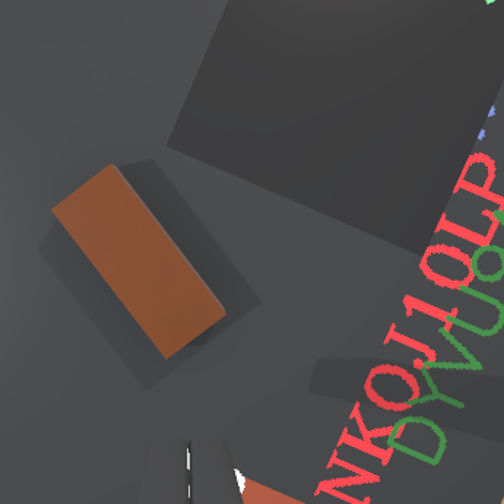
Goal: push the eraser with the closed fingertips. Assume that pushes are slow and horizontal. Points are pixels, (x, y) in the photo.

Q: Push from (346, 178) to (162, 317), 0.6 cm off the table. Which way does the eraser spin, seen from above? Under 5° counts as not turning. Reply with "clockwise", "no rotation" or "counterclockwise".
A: clockwise

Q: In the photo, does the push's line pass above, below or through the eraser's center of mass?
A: Below it

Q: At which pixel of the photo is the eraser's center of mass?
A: (140, 260)

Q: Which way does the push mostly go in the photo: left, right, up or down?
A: left
